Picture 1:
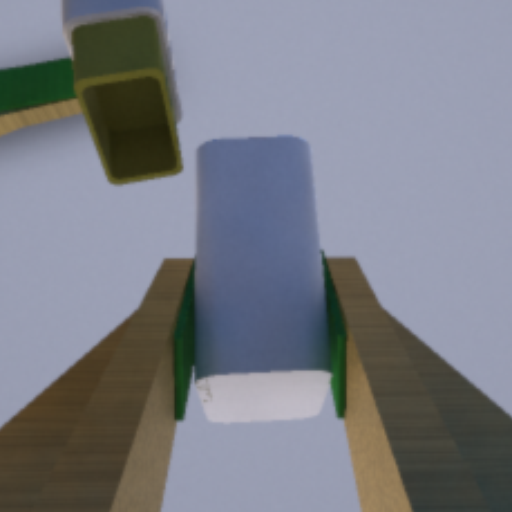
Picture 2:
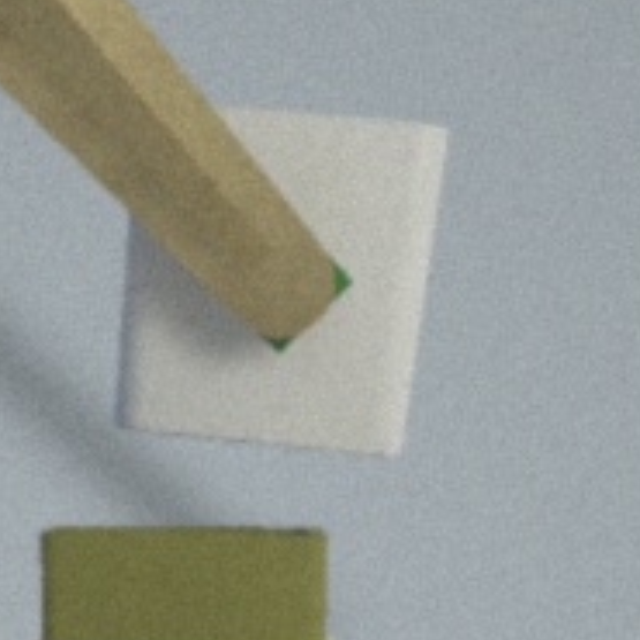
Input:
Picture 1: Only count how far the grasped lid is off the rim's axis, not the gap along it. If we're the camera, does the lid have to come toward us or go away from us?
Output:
toward us
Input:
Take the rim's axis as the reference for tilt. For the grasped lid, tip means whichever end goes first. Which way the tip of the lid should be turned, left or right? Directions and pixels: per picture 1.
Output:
It should be turned to the left.
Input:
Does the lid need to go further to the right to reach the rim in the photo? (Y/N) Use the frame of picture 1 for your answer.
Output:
N
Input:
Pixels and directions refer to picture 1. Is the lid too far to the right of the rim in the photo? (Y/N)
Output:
Y
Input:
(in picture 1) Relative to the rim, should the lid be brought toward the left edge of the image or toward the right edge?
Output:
It should be brought toward the left edge.
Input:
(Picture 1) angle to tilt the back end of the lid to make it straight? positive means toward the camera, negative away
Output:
+6°
